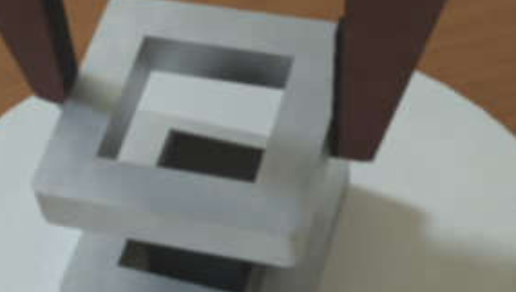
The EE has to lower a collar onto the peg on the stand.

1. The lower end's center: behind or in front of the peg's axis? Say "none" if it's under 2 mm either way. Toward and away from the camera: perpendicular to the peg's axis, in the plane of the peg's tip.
none
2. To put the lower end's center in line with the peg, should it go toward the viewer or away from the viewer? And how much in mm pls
2 mm toward
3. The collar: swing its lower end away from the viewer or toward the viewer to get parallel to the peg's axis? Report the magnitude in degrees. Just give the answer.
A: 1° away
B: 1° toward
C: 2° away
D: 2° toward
C
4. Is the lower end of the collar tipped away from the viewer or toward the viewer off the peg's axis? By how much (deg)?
2° toward
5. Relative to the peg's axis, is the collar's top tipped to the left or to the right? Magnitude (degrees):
3° left
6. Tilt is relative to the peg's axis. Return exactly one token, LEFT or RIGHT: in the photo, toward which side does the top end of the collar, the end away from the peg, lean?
LEFT
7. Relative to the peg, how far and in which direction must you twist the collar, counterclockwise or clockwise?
Twist it 2° clockwise.
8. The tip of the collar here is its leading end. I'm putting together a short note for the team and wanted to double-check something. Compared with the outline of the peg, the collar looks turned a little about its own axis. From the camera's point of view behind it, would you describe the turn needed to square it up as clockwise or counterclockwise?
Clockwise
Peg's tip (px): (202, 173)
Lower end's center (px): (202, 140)
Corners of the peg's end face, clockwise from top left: (175, 131), (255, 149), (230, 216), (149, 197)
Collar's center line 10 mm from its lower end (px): (197, 106)
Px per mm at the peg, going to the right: 5.2
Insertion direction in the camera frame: [0.06, 0.52, 0.85]
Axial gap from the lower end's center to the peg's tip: 8 mm
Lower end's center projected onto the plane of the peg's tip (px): (205, 166)
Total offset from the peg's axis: 2 mm
